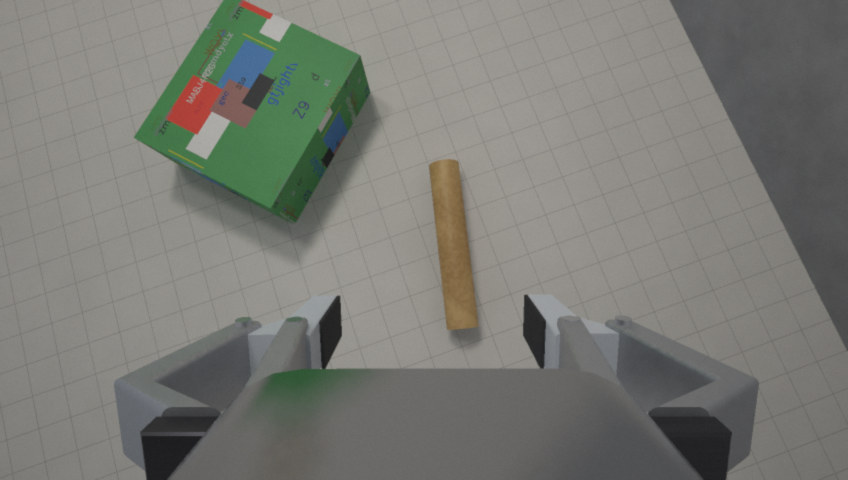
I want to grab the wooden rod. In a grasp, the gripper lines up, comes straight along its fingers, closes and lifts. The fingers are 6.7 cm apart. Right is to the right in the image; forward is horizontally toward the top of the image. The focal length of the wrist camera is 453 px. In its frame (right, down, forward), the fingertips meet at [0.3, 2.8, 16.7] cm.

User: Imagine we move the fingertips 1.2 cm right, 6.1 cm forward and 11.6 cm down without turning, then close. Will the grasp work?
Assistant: Yes

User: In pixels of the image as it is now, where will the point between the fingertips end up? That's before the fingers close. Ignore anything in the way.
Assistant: [450, 221]

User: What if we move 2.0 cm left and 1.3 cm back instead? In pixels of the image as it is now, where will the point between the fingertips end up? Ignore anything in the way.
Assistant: [376, 350]

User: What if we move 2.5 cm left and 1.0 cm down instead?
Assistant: [367, 315]

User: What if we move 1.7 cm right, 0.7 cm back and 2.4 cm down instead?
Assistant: [473, 333]
